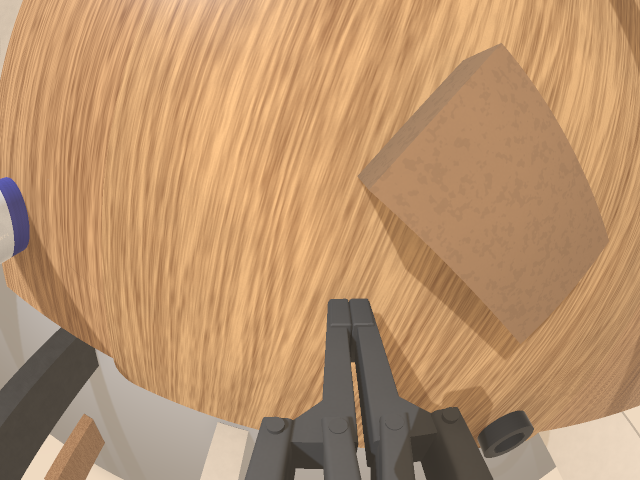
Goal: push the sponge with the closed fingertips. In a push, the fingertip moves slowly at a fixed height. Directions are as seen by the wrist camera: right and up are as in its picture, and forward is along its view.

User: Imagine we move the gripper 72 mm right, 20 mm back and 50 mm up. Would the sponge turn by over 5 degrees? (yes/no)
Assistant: no

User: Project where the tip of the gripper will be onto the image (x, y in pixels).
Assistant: (518, 200)

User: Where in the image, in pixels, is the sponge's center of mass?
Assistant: (509, 209)
